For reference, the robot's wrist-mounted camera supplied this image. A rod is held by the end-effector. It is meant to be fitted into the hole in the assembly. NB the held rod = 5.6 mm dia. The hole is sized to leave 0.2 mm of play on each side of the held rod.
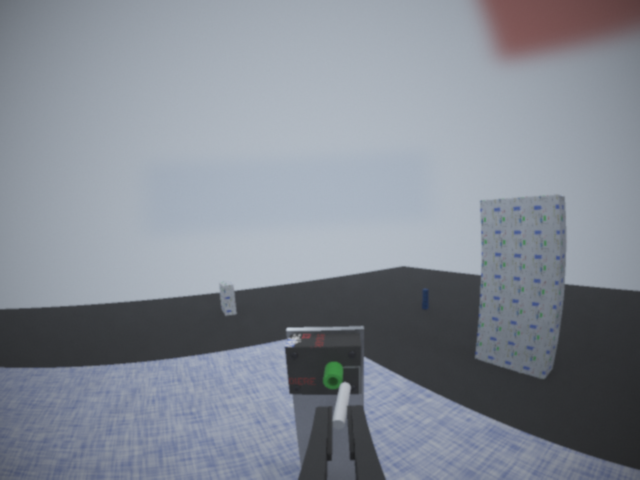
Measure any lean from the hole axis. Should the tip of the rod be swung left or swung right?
It should be swung left.
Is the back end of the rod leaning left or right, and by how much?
Left, 5°
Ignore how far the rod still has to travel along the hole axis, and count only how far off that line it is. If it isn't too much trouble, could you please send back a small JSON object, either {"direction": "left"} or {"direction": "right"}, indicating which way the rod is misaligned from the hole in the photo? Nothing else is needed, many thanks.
{"direction": "right"}
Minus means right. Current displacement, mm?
-7 mm
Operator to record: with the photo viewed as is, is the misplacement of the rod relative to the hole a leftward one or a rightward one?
Rightward
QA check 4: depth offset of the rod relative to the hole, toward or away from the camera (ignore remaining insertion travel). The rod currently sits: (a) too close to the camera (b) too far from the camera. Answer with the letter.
a
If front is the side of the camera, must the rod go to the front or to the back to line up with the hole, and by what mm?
To the back, 2 mm.
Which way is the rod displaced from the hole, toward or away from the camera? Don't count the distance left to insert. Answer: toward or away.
toward
